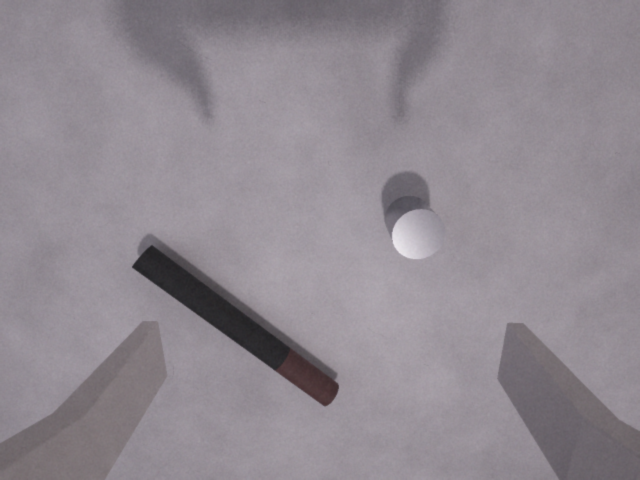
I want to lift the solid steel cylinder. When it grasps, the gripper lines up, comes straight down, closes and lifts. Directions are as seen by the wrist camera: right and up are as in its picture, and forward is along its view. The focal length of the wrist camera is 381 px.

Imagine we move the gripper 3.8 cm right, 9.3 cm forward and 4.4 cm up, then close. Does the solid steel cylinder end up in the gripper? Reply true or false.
true

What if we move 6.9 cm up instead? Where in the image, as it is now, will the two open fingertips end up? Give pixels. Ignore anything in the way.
(163, 80) and (501, 75)

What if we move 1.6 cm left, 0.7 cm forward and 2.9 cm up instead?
(115, 236) and (430, 236)
